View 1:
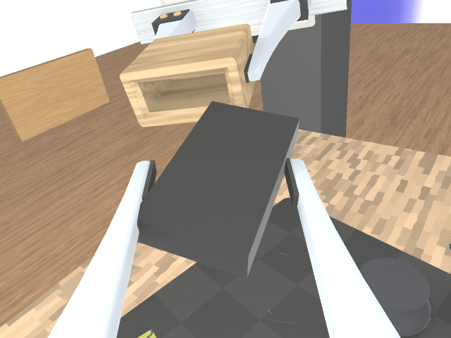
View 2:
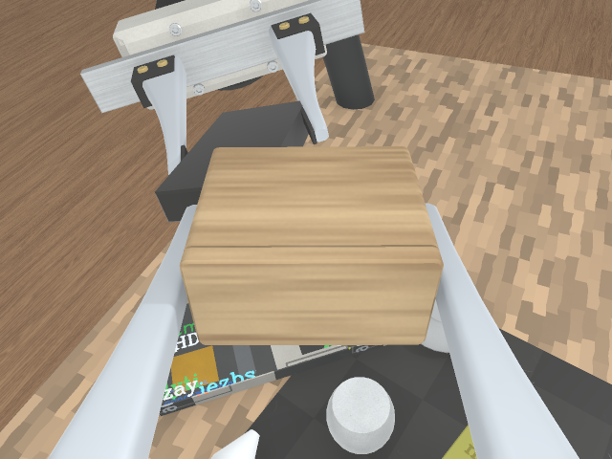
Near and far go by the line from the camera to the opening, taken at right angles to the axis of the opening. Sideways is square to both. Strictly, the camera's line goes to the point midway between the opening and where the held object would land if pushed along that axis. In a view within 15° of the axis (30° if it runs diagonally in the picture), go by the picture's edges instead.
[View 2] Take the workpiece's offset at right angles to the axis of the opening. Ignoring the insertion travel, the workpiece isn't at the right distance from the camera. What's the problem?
It's too far from the camera.
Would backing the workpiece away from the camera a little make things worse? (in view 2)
Yes
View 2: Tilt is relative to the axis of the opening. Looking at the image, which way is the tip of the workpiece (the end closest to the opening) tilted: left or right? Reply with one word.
left
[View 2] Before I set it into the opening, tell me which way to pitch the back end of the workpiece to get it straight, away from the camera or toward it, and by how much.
Toward the camera by 2°
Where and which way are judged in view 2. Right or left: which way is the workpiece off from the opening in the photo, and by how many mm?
Left, 21.6 mm
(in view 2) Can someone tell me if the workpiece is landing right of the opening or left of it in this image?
It's landing left of it.
